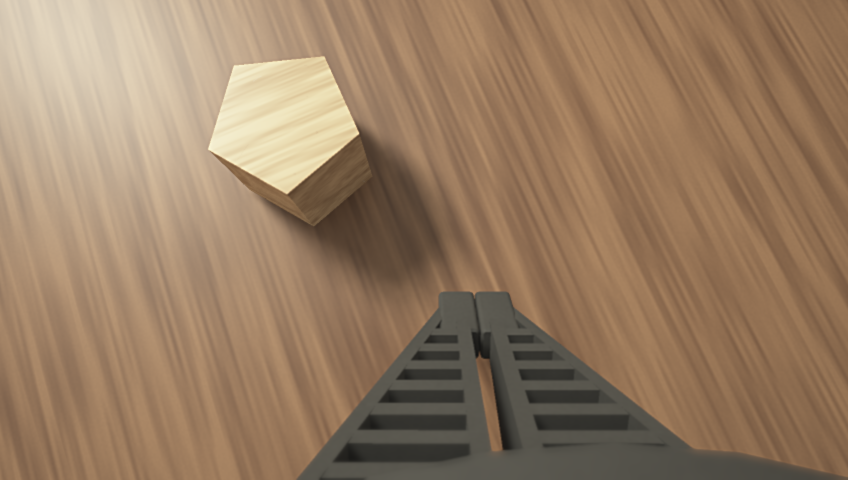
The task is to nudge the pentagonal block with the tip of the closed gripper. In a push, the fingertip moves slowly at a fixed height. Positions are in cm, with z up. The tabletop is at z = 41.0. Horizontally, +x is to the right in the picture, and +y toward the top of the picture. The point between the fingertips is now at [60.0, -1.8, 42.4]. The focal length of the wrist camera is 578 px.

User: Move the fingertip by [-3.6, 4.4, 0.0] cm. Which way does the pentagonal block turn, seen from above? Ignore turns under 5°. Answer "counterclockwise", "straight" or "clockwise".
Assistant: counterclockwise

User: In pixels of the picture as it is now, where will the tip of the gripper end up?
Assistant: [327, 133]

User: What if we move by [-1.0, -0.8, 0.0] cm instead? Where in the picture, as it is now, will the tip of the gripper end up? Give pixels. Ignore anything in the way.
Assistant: [430, 339]

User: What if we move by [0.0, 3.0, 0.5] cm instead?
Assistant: [473, 175]
